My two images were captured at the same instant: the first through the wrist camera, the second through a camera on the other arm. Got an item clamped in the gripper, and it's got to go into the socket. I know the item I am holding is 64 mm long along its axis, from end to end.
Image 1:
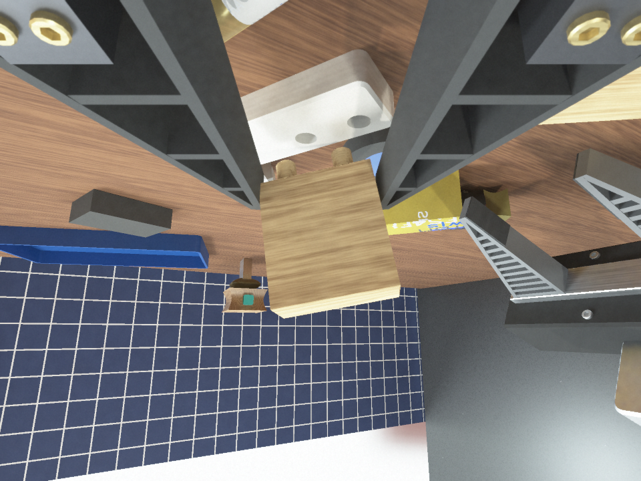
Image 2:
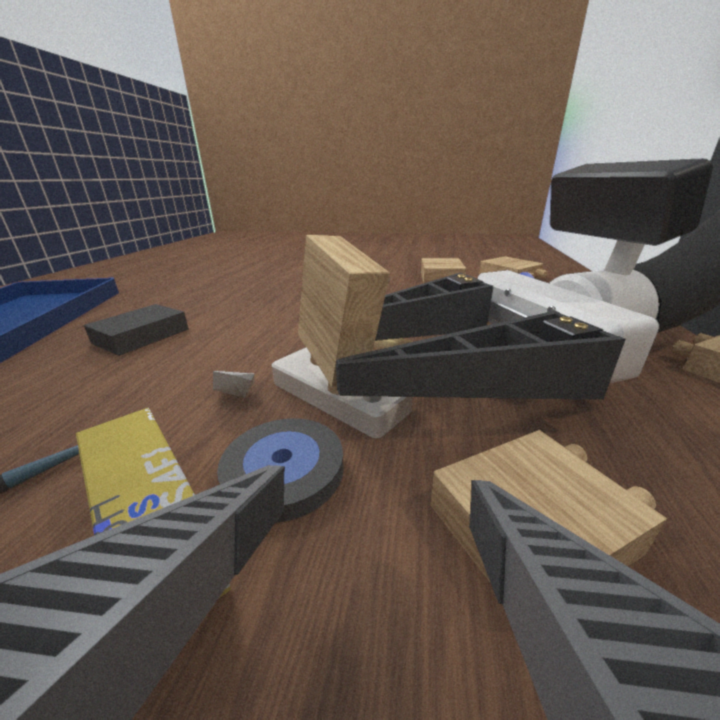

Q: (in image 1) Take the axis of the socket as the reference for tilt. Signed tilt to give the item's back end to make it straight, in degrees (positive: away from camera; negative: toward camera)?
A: +9°

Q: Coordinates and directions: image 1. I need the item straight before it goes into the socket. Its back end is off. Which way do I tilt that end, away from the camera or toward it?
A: Away from the camera.

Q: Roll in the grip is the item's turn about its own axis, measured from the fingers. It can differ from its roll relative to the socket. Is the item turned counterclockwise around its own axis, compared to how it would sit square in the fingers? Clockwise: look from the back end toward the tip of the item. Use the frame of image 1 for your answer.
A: Yes

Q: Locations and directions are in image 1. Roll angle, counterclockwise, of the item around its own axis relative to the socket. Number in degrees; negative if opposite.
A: -22

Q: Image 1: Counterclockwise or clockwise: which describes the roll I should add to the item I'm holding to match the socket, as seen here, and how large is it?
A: Counterclockwise, 22°.

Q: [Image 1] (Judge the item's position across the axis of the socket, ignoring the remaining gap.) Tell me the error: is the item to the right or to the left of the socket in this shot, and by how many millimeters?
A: To the left, 7.8 millimeters

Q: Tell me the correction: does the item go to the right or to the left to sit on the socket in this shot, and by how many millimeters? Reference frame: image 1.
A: To the right, 7.8 millimeters

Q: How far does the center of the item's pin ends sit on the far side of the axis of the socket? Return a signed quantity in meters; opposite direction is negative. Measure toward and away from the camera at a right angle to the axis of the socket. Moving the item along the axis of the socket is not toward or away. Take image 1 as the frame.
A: 0.0122

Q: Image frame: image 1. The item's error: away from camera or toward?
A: Away from the camera.
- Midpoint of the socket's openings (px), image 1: [331, 130]
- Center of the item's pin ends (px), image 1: [313, 158]
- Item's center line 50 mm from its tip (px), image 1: [331, 267]
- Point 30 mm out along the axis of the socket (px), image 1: [332, 200]
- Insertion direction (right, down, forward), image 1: [0.00, -0.97, 0.24]
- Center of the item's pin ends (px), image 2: [326, 375]
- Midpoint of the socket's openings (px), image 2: [353, 388]
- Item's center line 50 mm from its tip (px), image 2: [339, 284]
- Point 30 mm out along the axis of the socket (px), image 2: [352, 335]
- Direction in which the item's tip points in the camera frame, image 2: [-0.17, 0.83, 0.54]
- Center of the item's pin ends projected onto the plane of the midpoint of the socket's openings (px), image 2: [327, 385]
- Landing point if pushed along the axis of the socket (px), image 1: [313, 145]

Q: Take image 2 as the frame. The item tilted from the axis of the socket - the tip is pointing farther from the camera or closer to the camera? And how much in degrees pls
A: Farther, 6°

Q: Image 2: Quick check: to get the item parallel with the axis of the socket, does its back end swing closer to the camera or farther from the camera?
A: Farther
